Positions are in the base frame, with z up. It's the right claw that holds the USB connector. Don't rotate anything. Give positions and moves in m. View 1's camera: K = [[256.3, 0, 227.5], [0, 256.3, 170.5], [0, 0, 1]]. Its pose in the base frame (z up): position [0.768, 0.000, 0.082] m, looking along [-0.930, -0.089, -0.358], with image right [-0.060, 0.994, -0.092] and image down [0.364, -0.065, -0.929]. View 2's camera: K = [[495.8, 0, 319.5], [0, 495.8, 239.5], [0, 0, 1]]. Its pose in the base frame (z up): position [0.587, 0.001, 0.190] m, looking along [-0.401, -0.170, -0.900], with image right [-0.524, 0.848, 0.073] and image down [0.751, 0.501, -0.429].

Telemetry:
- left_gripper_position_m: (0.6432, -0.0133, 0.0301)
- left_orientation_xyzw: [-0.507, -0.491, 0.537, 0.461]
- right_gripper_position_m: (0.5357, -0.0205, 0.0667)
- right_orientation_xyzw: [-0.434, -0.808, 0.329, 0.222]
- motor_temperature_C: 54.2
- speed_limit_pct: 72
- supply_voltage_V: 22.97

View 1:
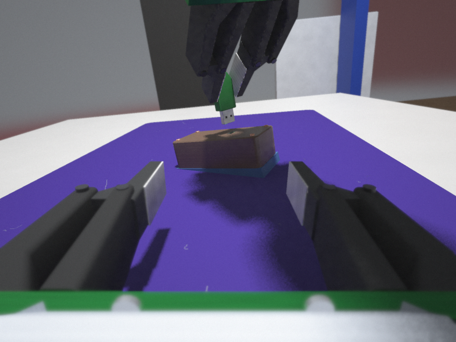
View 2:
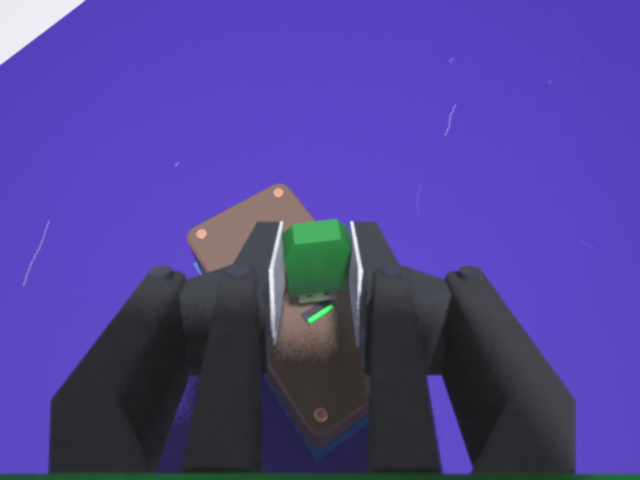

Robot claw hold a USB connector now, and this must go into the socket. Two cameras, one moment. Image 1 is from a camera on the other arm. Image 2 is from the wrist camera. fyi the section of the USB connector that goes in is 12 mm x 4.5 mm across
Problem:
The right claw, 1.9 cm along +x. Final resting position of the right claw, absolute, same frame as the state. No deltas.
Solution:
(0.5547, -0.0205, 0.0667)

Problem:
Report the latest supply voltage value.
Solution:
22.97 V
